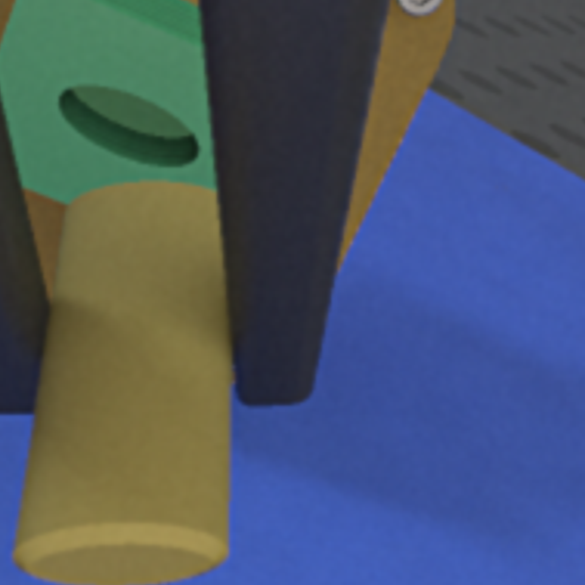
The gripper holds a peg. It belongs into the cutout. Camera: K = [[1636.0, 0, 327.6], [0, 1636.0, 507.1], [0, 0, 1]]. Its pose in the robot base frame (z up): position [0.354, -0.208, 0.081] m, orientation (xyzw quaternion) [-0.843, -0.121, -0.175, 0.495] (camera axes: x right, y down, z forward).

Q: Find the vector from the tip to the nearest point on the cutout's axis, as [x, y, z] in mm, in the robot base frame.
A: [-2.2, -0.2, -2.9]
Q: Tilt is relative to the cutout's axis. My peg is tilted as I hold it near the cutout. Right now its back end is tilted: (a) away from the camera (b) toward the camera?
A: a
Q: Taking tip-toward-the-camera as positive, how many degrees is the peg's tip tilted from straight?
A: 12 degrees
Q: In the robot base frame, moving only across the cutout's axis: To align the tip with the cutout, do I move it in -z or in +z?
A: -z
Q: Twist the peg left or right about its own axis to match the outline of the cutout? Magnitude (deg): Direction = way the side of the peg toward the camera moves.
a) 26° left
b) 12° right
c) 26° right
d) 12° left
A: c
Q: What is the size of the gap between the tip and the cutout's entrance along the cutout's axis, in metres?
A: 0.027
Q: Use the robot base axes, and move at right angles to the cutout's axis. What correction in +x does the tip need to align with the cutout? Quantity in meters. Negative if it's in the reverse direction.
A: -0.002
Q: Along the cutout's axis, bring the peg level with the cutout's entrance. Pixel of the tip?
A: (161, 108)
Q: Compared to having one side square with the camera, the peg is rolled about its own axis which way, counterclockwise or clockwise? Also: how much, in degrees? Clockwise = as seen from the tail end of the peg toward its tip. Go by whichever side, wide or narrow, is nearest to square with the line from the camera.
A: 9° counterclockwise
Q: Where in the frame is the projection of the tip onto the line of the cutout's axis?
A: (112, 226)
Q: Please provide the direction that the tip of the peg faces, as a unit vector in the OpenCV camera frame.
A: [-0.04, -0.68, 0.74]
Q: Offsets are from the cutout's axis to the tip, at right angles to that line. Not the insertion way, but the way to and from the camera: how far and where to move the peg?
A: 2 mm farther from the camera
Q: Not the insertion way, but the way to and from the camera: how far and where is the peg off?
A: 2 mm too close to the camera
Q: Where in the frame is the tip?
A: (149, 205)
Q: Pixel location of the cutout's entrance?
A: (129, 126)
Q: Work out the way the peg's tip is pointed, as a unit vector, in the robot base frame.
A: [-0.16, 0.97, 0.19]
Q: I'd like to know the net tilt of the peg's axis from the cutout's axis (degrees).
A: 12
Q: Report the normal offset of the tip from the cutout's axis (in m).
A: 0.004
